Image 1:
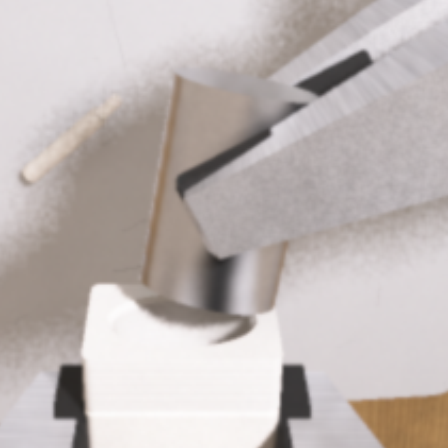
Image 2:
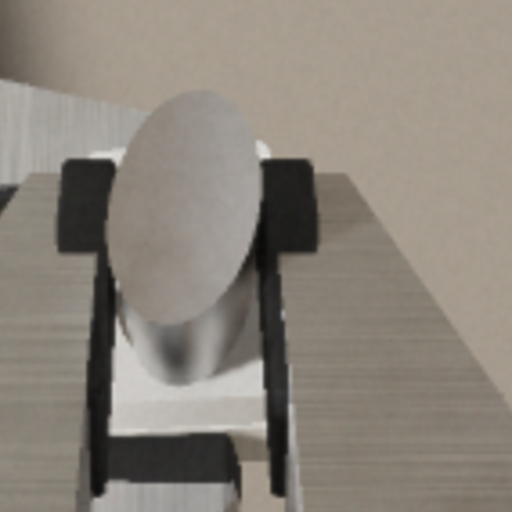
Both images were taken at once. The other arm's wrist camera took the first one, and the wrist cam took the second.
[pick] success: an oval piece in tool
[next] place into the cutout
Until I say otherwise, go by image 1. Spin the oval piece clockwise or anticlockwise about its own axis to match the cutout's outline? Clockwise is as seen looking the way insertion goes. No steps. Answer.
anticlockwise
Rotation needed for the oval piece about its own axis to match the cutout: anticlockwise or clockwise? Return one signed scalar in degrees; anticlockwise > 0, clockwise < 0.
+13
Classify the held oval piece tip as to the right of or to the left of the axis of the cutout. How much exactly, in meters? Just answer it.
right, 0.0037 m
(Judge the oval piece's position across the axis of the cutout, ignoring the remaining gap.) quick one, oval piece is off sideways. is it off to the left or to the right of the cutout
to the right
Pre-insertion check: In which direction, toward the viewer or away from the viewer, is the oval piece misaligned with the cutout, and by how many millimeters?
Away from the viewer, 2.1 mm
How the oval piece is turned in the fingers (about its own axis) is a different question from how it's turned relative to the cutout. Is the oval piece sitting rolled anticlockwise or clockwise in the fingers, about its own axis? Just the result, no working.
clockwise
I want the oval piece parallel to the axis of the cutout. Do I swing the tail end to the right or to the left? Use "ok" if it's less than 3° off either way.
left
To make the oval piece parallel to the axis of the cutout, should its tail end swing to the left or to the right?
left
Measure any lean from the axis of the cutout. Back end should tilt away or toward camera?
toward
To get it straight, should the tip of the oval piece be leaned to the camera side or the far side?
Lean it 7° to the far side.
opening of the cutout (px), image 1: (182, 319)
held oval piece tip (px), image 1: (206, 291)
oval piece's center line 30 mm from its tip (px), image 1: (243, 102)
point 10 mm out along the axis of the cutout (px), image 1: (182, 263)
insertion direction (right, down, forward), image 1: [0.00, 0.87, 0.49]
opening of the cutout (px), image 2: (177, 267)
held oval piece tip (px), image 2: (191, 285)
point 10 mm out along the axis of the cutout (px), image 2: (163, 230)
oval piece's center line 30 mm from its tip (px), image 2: (185, 211)
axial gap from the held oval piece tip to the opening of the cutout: 0.0039 m
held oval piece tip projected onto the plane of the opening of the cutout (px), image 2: (195, 299)
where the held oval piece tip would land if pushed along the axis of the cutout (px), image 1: (206, 312)
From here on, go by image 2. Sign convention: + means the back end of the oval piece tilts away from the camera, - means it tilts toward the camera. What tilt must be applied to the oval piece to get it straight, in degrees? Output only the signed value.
+11
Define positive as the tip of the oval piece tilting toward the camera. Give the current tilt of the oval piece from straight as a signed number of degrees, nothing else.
-11
